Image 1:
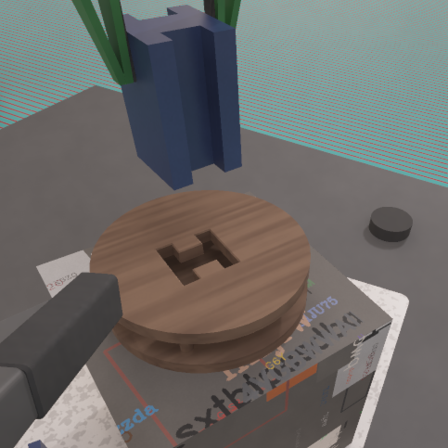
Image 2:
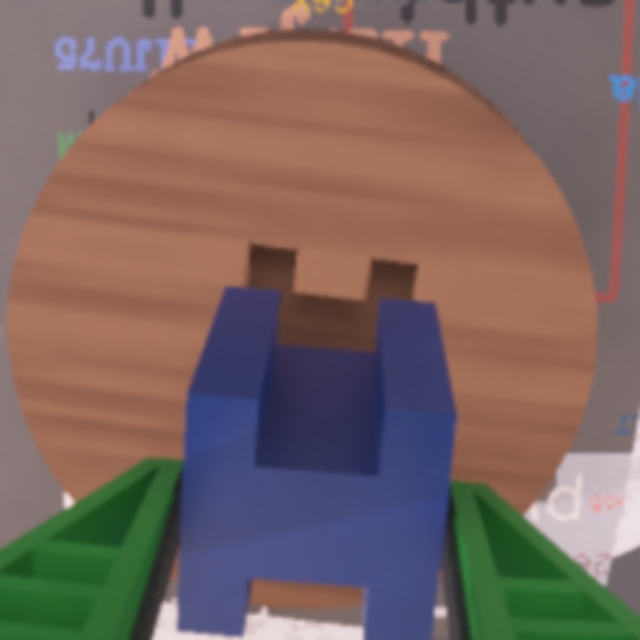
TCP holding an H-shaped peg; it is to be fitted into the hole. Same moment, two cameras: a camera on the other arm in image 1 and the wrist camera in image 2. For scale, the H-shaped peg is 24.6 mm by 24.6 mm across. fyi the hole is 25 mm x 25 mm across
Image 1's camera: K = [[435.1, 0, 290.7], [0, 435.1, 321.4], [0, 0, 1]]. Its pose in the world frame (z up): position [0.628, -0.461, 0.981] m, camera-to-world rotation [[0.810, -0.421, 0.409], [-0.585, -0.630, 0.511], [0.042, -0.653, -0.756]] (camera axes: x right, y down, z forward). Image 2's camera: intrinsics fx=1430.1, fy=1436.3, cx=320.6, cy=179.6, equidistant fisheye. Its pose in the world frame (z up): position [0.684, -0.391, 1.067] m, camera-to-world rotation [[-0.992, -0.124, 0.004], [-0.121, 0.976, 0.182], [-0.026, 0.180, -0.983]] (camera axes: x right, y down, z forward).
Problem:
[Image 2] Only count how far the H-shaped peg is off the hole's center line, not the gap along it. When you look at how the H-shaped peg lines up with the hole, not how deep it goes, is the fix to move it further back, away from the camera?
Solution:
Yes
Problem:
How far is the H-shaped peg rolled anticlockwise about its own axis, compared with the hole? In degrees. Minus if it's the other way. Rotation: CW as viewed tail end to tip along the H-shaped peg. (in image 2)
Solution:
3
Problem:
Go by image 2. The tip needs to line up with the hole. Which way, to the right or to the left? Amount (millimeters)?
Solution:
Left, 0.4 mm
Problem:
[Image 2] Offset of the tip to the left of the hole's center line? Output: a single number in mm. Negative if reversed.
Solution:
-0.4
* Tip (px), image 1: (189, 161)
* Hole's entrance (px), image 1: (197, 255)
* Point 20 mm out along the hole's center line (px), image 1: (190, 214)
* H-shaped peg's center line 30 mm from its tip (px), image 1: (174, 59)
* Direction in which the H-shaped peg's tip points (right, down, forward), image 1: [-0.04, 0.65, 0.76]
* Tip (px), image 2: (322, 394)
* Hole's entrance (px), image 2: (324, 335)
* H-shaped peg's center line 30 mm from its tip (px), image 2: (315, 492)
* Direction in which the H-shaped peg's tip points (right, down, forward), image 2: [0.03, -0.18, 0.98]
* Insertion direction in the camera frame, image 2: [0.03, -0.18, 0.98]
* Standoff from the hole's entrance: 44.5 mm
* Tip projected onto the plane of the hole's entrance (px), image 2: (330, 296)
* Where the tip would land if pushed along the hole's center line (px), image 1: (204, 263)
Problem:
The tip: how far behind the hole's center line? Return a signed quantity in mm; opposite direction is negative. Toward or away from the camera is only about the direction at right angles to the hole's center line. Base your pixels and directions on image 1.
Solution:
-5.7
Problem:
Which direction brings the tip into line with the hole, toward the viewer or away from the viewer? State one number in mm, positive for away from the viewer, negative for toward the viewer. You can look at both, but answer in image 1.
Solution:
5.7
